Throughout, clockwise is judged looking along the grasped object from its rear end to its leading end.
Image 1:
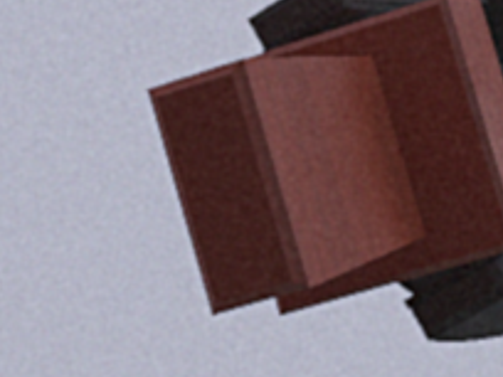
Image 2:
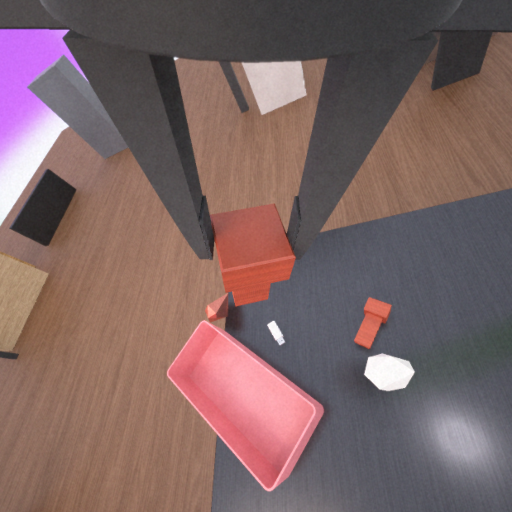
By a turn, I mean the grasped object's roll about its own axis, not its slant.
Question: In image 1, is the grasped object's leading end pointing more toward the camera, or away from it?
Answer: toward

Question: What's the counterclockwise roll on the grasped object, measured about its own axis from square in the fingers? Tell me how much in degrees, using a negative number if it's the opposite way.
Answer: 13.5
